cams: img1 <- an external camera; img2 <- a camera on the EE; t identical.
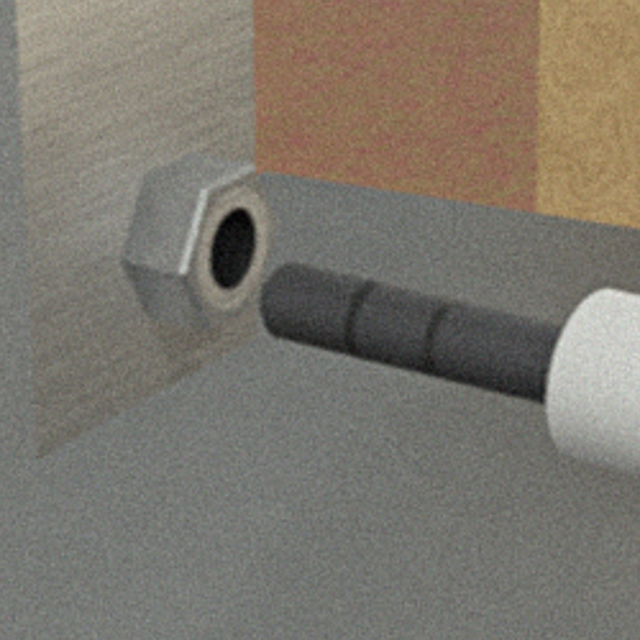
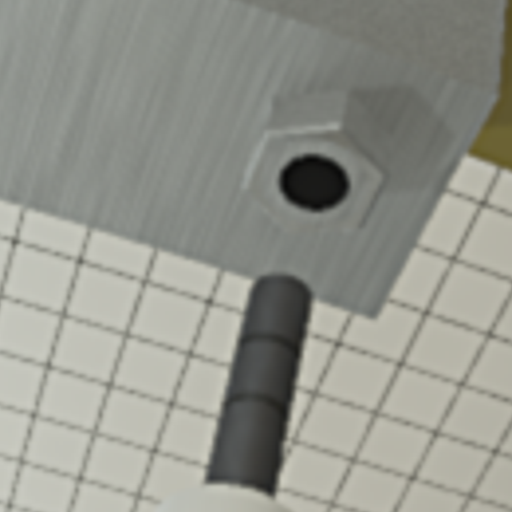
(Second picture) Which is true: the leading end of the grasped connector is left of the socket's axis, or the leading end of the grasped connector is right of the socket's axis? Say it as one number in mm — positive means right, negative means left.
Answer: -0.8
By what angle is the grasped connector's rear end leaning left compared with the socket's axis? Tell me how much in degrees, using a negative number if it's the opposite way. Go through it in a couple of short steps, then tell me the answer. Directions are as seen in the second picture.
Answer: Leading end at (282, 291)
20 mm back along its center line: (248, 446)
If it were straight, that would be at (252, 441)
The difference has a component of 3.1 px left
At about 11.5 px/mm, that's 3.1 / 11.5 = 0.3 mm
Its rear end leans asin(0.3 / 20) = 1° that way, so its leading end points right
Answer: +1
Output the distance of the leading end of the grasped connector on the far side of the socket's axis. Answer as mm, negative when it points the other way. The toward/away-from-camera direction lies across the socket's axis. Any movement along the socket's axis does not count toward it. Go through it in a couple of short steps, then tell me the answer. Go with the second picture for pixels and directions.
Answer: The second picture: leading end at (282, 291), socket at (314, 183)
The first picture: leading end at (275, 297), socket at (232, 248)
Let g be the gap along the axis, d the offset away from the second picture's camera, and s the offset to the right in the second picture
s ≈ -0.8 mm
In the second picture it looks 10.7 mm out along the axis: 0.6 g + 0.8 d = 10.7
In the first picture it looks 4.2 mm out along the axis: 0.84 g - 0.45 d + 0.3 s = 4.2
Solving: g = 8.9 mm, d = 6.7 mm
Answer: +6.7
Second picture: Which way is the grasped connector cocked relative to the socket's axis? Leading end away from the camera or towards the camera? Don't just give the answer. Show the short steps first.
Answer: If it were straight, the grasped connector would be seen about 41° from end-on
It's seen about 43° from end-on
Its rear end leans 43 - 41 = 2° away from the camera, so its leading end points towards the camera
Answer: towards
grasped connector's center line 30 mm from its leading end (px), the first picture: (592, 374)
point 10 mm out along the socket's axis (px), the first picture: (333, 271)
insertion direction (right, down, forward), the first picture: [-0.84, -0.24, 0.48]
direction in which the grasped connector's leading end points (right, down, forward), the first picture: [-0.82, -0.24, 0.51]
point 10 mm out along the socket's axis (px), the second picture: (300, 246)
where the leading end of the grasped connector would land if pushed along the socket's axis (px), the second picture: (294, 234)
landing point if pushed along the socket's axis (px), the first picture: (186, 277)
